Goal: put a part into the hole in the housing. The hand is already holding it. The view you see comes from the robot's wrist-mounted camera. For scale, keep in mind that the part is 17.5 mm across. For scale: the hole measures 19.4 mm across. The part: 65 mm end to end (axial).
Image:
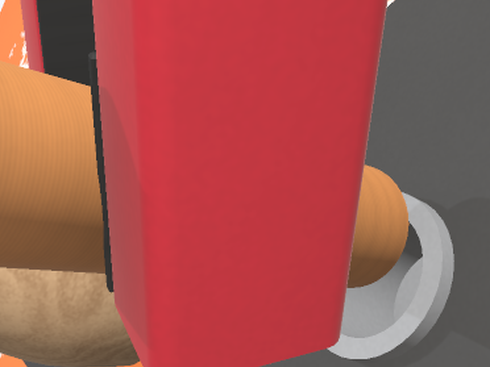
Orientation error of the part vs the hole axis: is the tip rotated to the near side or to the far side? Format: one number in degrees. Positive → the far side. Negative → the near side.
14
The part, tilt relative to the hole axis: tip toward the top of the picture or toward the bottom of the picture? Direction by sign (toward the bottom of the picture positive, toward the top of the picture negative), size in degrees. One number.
-8
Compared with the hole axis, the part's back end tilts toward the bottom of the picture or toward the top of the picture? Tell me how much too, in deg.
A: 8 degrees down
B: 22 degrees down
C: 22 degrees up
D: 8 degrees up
A
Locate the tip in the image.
(351, 226)
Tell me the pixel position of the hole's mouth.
(366, 272)
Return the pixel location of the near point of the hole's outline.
(415, 295)
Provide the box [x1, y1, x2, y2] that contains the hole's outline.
[318, 210, 422, 337]
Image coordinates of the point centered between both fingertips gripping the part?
(157, 213)
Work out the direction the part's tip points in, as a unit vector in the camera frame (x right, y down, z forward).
[0.69, 0.08, 0.72]
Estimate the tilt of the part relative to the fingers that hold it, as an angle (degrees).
62 degrees
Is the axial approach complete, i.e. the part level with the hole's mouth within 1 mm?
No
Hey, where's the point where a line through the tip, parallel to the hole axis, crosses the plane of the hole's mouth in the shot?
(381, 239)
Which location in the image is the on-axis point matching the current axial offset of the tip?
(337, 260)
